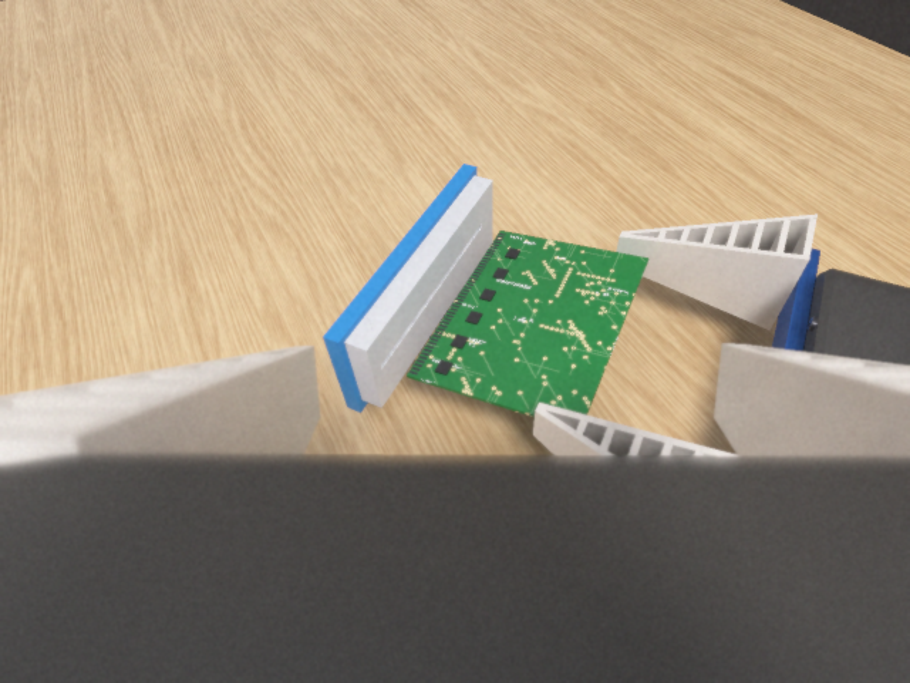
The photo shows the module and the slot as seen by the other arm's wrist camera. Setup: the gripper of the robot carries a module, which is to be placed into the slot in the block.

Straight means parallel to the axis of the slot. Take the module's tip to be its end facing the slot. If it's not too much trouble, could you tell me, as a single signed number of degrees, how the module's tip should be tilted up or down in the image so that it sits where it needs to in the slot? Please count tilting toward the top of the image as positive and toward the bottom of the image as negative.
+4°
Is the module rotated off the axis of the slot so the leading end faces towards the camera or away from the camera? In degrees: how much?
away, 4 degrees
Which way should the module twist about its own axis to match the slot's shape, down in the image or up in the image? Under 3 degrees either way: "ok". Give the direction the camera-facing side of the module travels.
ok
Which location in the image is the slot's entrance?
(436, 289)
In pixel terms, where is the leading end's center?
(458, 296)
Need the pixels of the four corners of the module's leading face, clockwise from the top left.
(498, 233), (498, 235), (409, 373), (408, 370)
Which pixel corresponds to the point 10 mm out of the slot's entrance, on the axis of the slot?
(457, 295)
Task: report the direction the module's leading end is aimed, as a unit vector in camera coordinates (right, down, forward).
[-0.89, -0.25, 0.38]
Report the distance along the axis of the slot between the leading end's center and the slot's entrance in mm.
10.5 mm
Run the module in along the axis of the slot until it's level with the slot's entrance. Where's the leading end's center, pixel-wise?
(436, 289)
